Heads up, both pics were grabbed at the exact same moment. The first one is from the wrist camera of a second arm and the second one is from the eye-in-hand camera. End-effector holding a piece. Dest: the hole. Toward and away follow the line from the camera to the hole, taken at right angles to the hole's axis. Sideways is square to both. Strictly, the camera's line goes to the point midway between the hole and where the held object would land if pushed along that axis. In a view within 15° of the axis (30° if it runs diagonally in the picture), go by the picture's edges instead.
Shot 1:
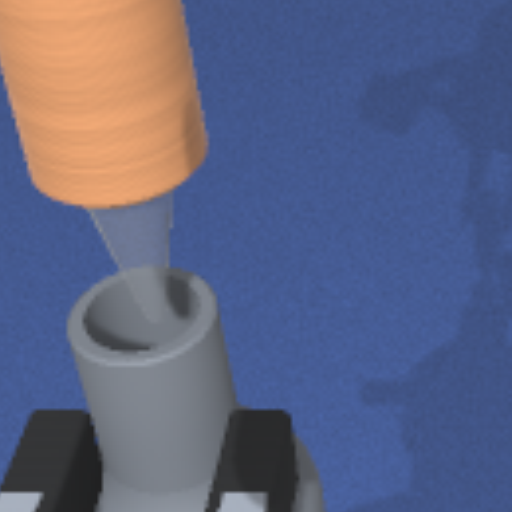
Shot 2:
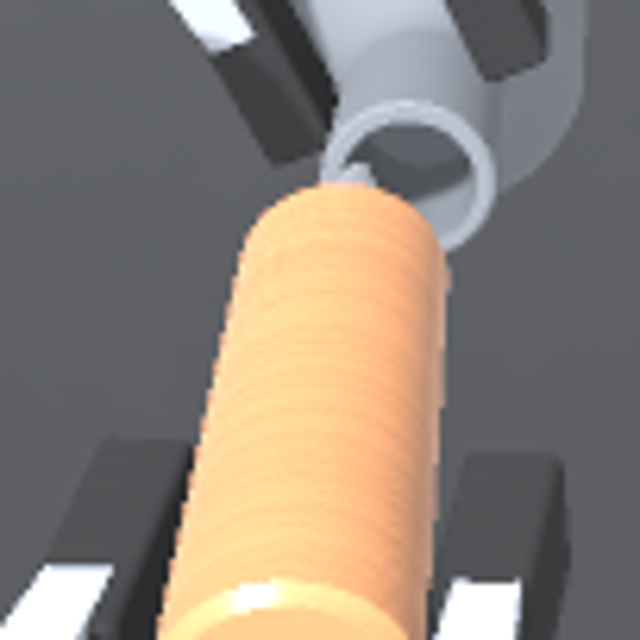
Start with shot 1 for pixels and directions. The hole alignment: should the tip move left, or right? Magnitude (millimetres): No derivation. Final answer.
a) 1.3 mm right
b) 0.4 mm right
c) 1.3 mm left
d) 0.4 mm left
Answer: c
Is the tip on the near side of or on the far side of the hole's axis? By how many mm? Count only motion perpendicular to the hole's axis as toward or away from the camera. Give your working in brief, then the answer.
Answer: Shot 1: tip at [156, 316], hole at [141, 311]
Shot 2: tip at [358, 171], hole at [409, 183]
Let g be the gap along the axis, d the offset away from shot 1's camera, and s the offset to the right in shot 1
s ≈ 1.3 mm
In shot 1 it looks -0.8 mm out along the axis: 0.76 g + 0.65 d = -0.8
In shot 2 it looks -4.3 mm across the axis (right is positive): 0.81 d - 0.58 s = -4.3
Solving: g = 2.7 mm, d = -4.4 mm
Final answer: near side, 4.4 mm
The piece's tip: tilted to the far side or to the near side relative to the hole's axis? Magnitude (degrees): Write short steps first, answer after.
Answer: Tip at [156, 316]
30 mm back along its center line: [95, 50]
If it were straight, that would be at [95, 59]
The difference has a component of 9.1 px to the far side
At about 6.19 px/mm, that's 9.1 / 6.19 = 1.5 mm
Its tail end leans asin(1.5 / 30) = 3° that way, so its tip points to the near side
Final answer: near side, 3°
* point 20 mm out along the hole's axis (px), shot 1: [103, 153]
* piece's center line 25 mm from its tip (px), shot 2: [339, 310]
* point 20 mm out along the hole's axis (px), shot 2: [391, 282]
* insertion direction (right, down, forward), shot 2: [-0.13, -0.38, 0.91]
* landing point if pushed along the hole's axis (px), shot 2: [361, 159]
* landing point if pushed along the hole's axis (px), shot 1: [161, 337]
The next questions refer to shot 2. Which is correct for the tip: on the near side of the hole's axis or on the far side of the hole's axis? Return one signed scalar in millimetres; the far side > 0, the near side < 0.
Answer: -1.4
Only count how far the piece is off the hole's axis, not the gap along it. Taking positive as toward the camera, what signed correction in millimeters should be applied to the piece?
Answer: -1.4 mm
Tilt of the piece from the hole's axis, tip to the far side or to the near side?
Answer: near side
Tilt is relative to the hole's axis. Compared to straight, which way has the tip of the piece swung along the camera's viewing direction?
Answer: Toward the camera
